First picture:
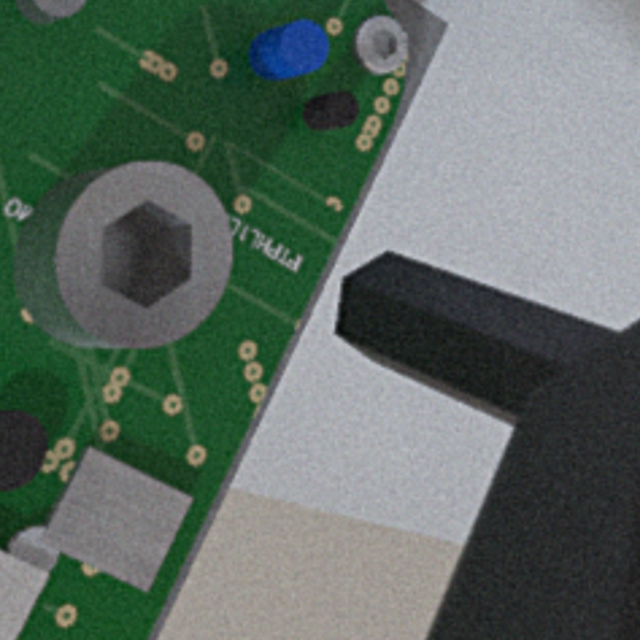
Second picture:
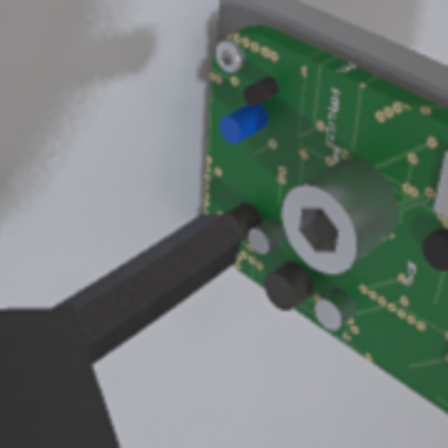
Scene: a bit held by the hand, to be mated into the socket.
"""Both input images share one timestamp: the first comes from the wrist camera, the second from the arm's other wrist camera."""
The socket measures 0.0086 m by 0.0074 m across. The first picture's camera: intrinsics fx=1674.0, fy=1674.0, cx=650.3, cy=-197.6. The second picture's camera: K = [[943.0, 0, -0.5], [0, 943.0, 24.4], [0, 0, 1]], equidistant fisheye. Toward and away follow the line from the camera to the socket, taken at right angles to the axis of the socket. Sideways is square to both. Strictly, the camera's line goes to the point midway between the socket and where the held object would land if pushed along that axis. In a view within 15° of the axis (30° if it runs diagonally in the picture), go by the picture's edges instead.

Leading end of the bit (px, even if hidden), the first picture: [376, 304]
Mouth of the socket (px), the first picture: [147, 253]
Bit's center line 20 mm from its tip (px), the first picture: [531, 366]
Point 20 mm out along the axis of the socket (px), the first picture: [251, 245]
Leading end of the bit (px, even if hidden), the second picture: [220, 237]
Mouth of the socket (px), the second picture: [318, 230]
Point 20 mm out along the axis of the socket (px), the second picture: [224, 292]
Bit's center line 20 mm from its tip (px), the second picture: [120, 304]
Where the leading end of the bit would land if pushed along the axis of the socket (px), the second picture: [324, 173]
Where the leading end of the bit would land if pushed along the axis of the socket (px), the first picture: [254, 305]
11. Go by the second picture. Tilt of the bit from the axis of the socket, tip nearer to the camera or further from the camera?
Further
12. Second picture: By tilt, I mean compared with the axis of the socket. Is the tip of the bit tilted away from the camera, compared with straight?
Yes
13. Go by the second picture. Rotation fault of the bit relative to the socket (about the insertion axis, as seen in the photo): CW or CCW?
CW
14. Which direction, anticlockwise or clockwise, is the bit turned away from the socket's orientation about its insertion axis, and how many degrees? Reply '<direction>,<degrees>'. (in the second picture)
clockwise,4
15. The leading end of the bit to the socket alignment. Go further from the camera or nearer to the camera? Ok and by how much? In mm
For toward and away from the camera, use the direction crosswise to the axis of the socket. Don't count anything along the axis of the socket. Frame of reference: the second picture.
Further, 7.9 mm
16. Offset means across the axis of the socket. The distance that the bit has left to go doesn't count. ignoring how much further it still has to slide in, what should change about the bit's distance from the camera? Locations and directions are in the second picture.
make it farther
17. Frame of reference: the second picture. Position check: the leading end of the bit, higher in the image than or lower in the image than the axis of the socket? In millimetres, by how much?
Higher, 6.7 mm
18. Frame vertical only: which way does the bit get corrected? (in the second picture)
Toward the bottom
